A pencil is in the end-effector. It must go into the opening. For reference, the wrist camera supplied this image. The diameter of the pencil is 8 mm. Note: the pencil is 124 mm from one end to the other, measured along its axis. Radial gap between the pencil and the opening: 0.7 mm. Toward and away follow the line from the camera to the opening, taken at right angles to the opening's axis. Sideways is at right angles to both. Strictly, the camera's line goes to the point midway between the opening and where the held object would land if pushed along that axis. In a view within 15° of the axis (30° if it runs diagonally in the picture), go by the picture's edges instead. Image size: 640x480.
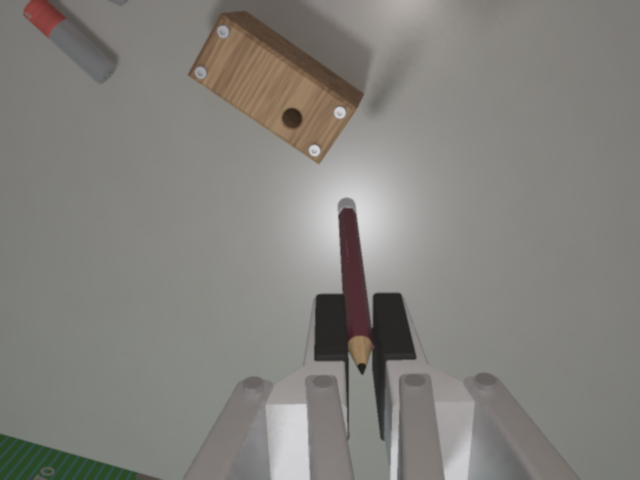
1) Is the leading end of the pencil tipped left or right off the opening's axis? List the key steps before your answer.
Leading end at (346, 205)
50 mm back along its center line: (351, 253)
If it were straight, that would be at (332, 248)
The difference has a component of 17.8 px right
At about 2.72 px/mm, that's 17.8 / 2.72 = 6.5 mm
Its tail end leans asin(6.5 / 50) = 7° that way, so its leading end points left
Answer: left
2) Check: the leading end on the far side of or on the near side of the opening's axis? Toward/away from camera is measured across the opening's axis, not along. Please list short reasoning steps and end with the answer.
Leading end at (346, 205), opening at (291, 118)
Gap along the axis ≈ 22.7 mm
Pushed straight in, it lands at (351, 190)
Its miss has a component of 32.8 px to the far side
Scale that way ≈ 2.07 px/mm
Offset = 32.8 / 2.07 = 15.8 mm
Answer: far side
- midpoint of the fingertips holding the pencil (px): (358, 332)
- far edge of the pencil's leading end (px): (343, 210)
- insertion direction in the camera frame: [0.14, -0.37, 0.92]
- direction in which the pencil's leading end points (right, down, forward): [0.01, -0.40, 0.92]
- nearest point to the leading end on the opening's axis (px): (282, 128)
